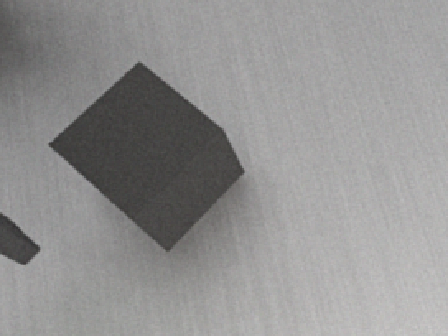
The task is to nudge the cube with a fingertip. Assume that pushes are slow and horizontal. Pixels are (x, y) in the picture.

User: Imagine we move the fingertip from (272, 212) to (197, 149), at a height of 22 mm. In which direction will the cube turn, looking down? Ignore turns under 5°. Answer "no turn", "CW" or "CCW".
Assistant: CCW
